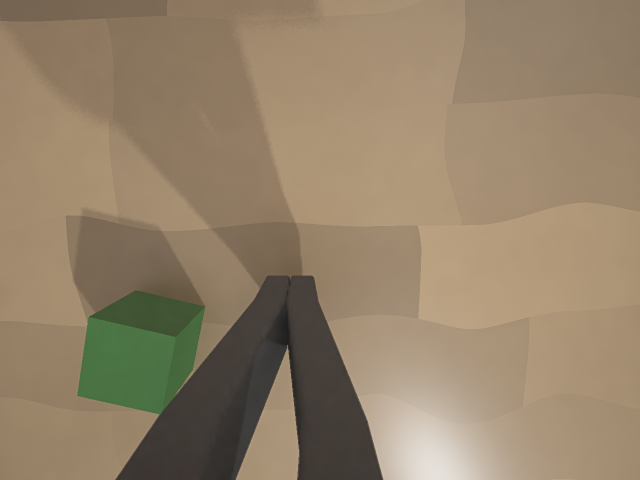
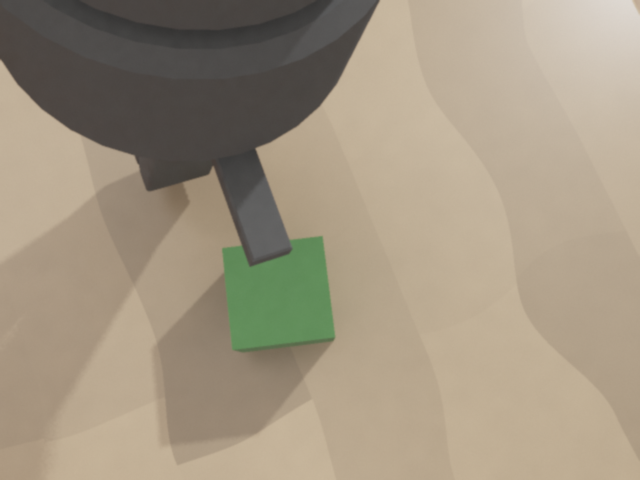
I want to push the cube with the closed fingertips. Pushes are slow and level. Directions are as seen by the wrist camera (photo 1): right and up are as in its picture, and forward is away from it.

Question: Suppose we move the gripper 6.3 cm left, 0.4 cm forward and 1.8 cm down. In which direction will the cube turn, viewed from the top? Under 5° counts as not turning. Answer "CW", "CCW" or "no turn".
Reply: CCW

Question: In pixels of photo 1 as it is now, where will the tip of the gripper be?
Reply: (143, 341)

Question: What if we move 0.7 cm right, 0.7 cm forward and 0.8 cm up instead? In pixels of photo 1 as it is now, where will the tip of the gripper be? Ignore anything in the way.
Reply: (307, 278)

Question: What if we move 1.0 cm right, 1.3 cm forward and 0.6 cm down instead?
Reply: (314, 309)

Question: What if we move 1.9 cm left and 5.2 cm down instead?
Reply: (245, 424)
